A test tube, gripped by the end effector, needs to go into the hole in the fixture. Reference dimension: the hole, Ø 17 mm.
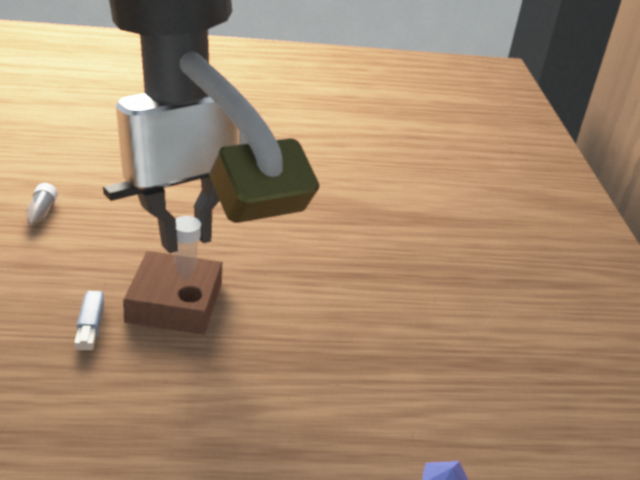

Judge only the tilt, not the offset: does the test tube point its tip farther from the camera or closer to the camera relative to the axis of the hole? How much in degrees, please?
Farther, 0.9 degrees
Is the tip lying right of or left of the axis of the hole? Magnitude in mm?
Left, 3.8 mm
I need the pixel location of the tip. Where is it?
(185, 278)
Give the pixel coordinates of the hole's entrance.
(190, 294)
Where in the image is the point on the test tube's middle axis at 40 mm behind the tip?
(186, 232)
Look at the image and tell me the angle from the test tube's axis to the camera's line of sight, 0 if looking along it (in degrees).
50.7 degrees
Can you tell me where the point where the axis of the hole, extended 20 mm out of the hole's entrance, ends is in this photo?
(190, 272)
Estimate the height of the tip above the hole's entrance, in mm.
15.1 mm
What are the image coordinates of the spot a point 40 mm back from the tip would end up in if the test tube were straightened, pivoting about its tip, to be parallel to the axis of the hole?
(185, 231)
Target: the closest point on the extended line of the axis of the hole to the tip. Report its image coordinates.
(190, 277)
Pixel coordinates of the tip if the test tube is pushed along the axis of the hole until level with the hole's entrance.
(185, 294)
